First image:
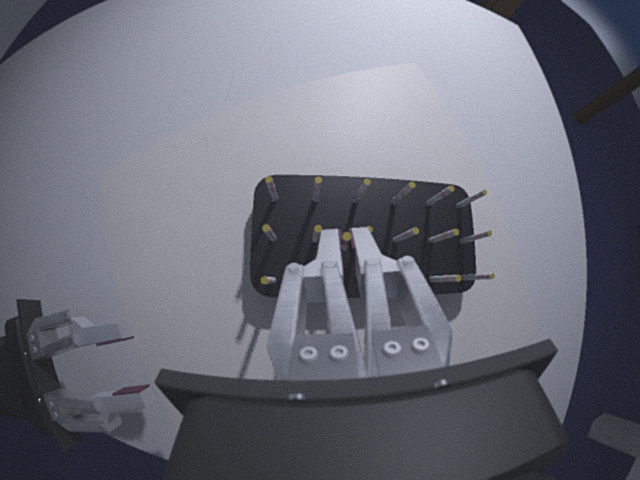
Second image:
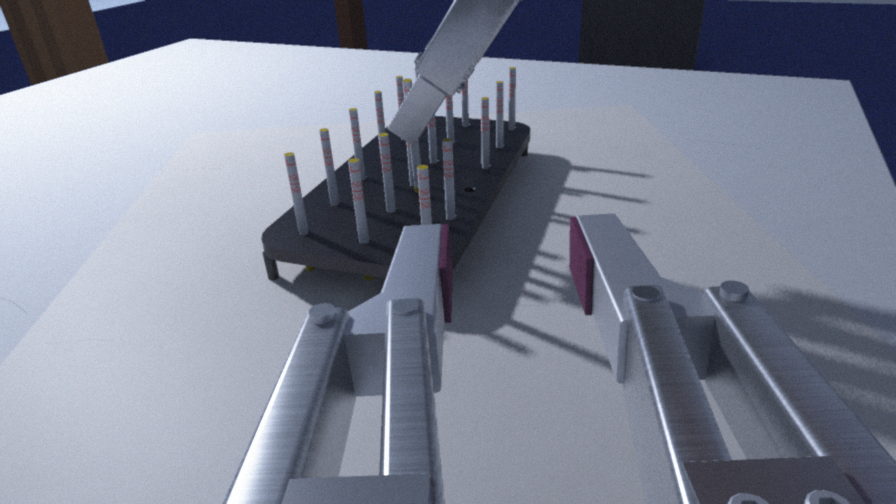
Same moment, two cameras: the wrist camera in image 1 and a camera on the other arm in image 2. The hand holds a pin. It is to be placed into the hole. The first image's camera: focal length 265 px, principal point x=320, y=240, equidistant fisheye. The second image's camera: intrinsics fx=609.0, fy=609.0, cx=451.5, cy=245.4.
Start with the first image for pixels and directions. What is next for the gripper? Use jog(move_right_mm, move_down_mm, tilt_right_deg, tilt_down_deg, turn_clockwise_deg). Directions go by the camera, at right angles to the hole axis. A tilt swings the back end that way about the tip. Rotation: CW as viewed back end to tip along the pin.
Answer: jog(9.9, 22.4, 6, -1, 0)
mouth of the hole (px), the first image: x=357, y=280
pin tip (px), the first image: x=343, y=248
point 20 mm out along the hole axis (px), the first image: x=363, y=281
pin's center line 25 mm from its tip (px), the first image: x=344, y=244
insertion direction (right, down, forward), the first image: [-0.06, 0.15, 0.99]
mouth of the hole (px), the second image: x=469, y=189
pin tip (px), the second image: x=419, y=190
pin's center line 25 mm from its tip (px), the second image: x=414, y=144
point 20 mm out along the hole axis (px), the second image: x=468, y=151
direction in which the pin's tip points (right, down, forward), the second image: [0.06, 0.80, 0.60]
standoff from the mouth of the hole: 1 mm
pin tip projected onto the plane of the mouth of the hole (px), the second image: x=419, y=193
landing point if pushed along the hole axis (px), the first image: x=342, y=248
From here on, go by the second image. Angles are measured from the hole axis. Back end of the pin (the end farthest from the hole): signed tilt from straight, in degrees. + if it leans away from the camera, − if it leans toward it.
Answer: -6.3°
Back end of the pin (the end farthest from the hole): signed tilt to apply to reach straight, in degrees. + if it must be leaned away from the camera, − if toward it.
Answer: 6.3°
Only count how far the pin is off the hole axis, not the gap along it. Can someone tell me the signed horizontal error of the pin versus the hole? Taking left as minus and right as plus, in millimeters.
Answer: -24 mm
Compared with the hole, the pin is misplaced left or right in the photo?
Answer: Left
